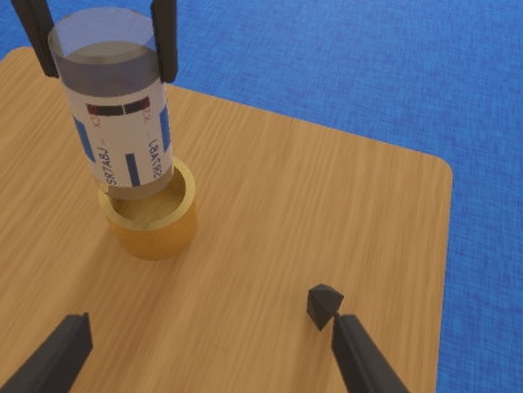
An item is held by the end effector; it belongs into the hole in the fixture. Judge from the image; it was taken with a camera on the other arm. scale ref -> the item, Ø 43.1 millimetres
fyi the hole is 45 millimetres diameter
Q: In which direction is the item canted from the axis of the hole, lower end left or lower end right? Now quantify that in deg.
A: left, 3°

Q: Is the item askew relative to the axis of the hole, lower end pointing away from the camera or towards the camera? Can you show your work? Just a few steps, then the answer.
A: If it were straight, the item would be seen about 38° from end-on
It's seen about 46° from end-on
Its tail end leans 46 - 38 = 8° away from the camera, so its lower end points towards the camera
Answer: towards

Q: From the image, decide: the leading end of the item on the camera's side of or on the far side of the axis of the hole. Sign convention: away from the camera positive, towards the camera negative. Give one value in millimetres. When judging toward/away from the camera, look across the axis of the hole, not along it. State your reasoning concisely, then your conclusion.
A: Lower end at (134, 173), hole at (147, 188)
Gap along the axis ≈ 14.6 mm
Pushed straight in, it lands at (139, 188)
Its miss has a component of 2.5 px away from the camera
Scale that way ≈ 1.4 px/mm
Offset = 2.5 / 1.4 = 1.8 mm
Answer: 1.8

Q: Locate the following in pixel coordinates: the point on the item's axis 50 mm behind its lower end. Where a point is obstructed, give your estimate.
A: (117, 94)

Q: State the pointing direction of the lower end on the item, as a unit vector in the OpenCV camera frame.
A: [-0.05, 0.60, 0.80]

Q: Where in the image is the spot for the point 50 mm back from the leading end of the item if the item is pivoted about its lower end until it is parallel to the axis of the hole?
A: (113, 104)
